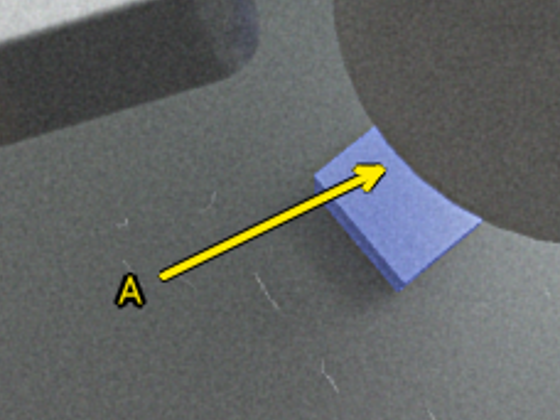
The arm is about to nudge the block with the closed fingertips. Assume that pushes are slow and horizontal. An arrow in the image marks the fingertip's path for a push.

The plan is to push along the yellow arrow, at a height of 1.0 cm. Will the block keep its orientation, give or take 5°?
No.
